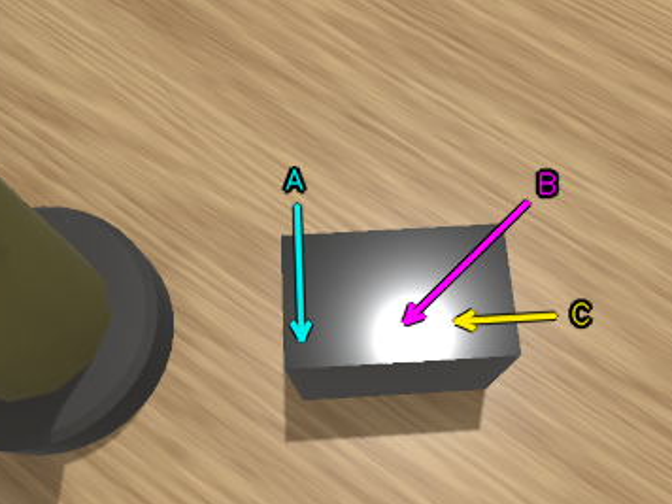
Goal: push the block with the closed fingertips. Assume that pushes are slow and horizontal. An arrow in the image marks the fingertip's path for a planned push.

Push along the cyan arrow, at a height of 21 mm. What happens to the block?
It slides, and turns counterclockwise by about 40° (seen from above).
